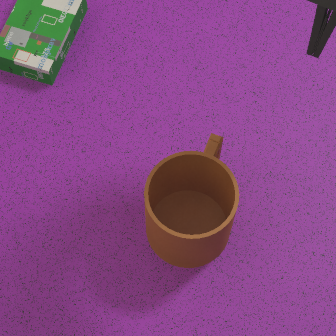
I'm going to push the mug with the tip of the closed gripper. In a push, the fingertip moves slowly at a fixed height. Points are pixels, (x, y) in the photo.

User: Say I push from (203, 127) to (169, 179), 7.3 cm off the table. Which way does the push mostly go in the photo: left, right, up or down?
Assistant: down

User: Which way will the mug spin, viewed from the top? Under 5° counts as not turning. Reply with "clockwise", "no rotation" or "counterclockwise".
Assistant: counterclockwise
